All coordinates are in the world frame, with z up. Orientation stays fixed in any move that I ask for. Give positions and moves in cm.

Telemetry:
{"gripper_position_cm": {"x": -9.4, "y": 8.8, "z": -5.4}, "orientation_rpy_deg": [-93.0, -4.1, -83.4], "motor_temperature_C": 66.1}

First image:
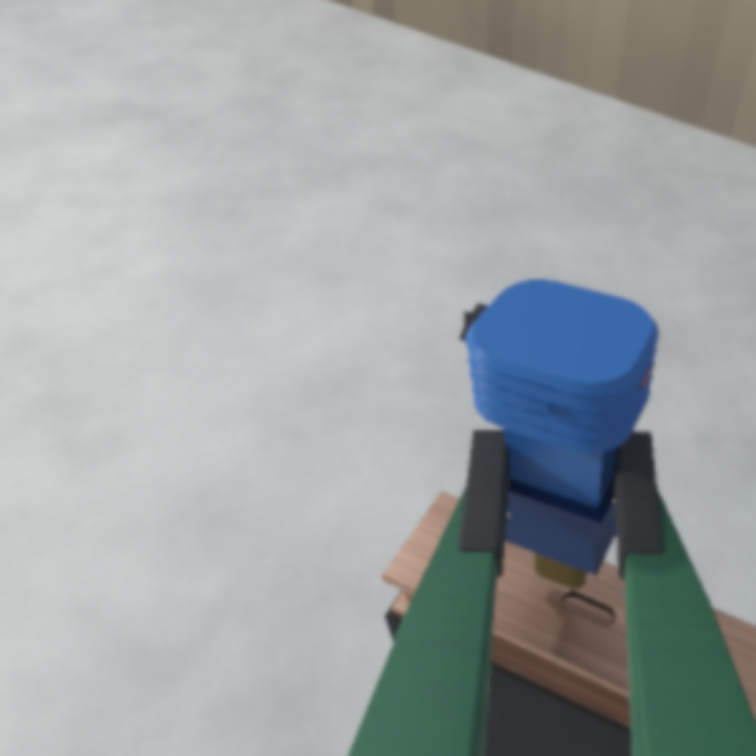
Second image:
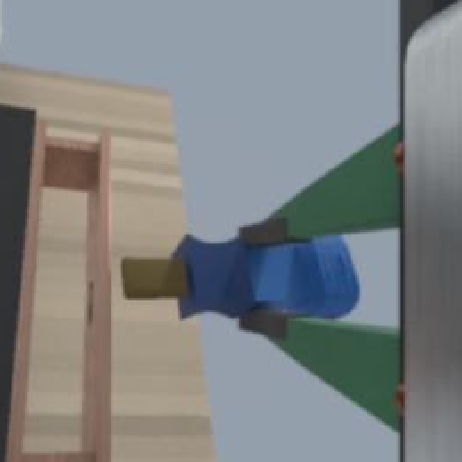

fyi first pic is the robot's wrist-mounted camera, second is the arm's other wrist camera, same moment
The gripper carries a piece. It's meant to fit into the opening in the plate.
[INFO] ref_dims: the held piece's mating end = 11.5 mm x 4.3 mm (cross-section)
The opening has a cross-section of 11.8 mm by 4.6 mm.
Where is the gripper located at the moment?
{"x": -9.4, "y": 8.8, "z": -5.4}
